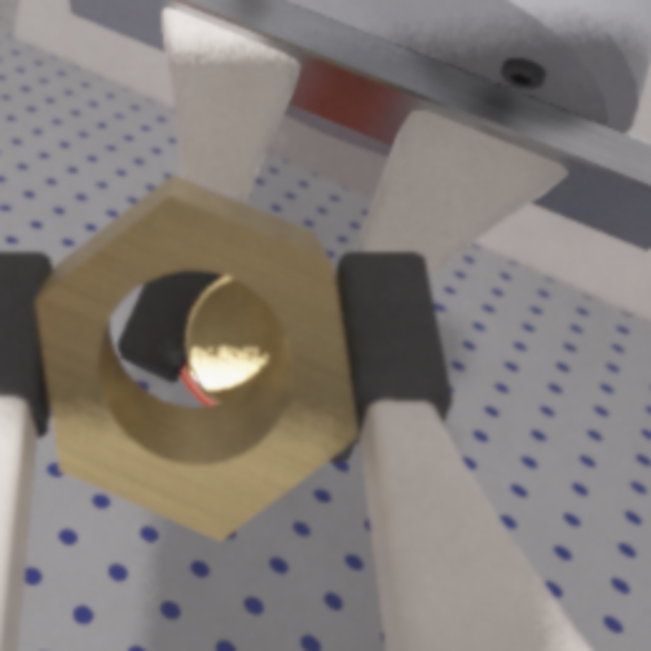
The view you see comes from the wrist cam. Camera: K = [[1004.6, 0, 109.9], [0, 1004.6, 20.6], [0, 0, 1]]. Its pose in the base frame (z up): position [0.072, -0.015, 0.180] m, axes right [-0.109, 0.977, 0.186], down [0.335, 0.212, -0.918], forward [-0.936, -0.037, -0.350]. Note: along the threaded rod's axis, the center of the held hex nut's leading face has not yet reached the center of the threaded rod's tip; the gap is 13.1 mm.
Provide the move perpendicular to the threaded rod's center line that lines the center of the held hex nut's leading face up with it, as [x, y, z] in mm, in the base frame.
[1.1, 6.5, -0.1]
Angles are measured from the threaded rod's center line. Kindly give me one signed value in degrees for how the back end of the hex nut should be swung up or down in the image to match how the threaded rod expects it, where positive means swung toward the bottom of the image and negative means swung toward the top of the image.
-15.9°
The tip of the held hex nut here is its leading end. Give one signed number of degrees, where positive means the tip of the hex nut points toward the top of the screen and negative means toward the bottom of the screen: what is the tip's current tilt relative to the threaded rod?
15.9
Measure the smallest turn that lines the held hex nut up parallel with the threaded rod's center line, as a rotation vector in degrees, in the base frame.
[1, -15, -5]
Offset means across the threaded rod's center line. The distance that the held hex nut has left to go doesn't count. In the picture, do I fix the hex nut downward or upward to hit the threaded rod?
Fix it downward in the picture.
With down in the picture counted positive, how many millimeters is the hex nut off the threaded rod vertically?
-2 mm
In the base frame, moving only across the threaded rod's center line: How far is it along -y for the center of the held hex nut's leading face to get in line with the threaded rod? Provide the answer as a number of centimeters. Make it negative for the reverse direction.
-0.7
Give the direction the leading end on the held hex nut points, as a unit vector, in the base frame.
[-0.94, 0.04, -0.35]
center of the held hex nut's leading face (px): (194, 322)
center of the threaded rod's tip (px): (255, 343)
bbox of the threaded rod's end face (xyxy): [189, 275, 322, 413]
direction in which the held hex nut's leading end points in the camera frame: [0.08, 0.01, 1.00]
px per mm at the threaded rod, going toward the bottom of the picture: 9.6
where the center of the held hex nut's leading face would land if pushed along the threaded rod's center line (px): (197, 322)
